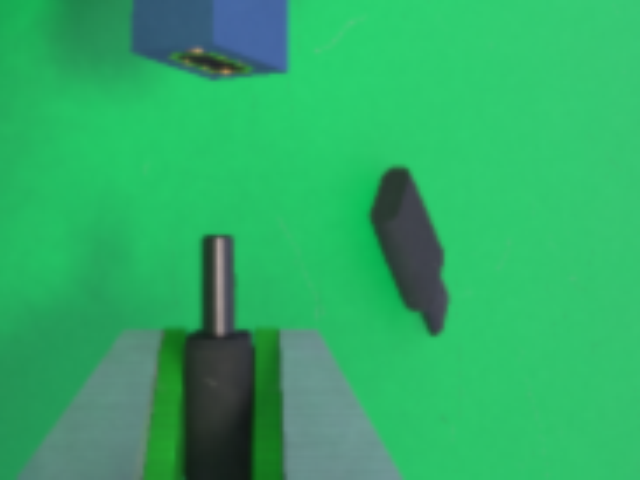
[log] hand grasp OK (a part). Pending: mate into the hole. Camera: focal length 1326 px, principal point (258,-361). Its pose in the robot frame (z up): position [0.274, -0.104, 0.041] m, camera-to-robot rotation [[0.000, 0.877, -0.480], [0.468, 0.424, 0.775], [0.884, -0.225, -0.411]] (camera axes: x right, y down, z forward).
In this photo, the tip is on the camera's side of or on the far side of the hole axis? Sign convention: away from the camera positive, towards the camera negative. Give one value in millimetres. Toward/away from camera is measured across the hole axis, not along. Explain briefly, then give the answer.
Tip at (218,235), hole at (212,62)
Gap along the axis ≈ 13.5 mm
Pushed straight in, it lands at (220,60)
Its miss has a component of 2.3 px towards the camera
Scale that way ≈ 2.37 px/mm
Offset = 2.3 / 2.37 = 1.0 mm
Final answer: -1.0

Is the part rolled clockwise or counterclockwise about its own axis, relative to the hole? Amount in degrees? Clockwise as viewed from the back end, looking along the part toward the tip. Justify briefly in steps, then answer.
Across its tip, its midline runs from (202,235) to (234,234)
Matched to the hole, that would run from (204,235) to (232,234)
So it's rolled about 28° clockwise
Final answer: 28° clockwise

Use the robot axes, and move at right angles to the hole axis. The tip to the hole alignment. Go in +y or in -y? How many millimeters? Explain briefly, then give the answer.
Move right ≈ -0.7 mm, along [0.00, 0.50, 0.87]
Move away from the camera ≈ 1.0 mm, along [0.00, 0.87, -0.50]
y: -0.7 × 0.5 + 1.0 × 0.87 = 0.5 mm
Final answer: 0.5 mm +y

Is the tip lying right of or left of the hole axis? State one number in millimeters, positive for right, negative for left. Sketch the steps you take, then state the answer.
Tip at (218,235), hole at (212,62)
Gap along the axis ≈ 13.5 mm
Pushed straight in, it lands at (220,60)
Its miss has a component of 8.6 px right
Scale that way ≈ 11.78 px/mm
Offset = 8.6 / 11.78 = 0.7 mm
Final answer: 0.7

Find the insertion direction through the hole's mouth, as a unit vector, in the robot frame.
[-1.00, 0.00, 0.00]

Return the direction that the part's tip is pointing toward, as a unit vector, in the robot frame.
[-1.00, -0.08, 0.02]

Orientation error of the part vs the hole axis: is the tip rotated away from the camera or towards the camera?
towards

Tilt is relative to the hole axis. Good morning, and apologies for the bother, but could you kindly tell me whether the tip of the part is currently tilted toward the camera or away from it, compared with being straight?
Toward

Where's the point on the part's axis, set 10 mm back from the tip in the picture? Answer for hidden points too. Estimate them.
(219,378)

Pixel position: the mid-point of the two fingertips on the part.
(221,371)

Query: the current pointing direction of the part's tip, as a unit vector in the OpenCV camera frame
[-0.02, -0.91, 0.41]

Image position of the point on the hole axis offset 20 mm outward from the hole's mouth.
(207,327)

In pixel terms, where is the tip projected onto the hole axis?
(209,236)

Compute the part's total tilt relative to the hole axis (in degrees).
5
